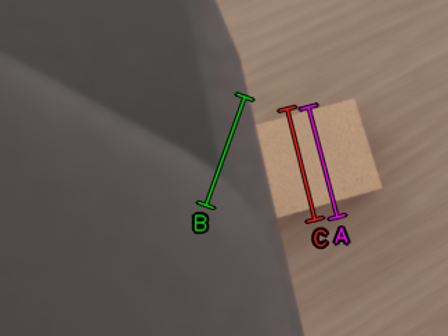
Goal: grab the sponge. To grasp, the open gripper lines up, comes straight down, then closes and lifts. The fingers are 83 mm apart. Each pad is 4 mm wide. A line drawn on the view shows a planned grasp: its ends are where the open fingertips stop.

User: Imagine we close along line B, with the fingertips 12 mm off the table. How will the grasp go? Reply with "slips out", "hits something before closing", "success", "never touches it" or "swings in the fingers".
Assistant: slips out
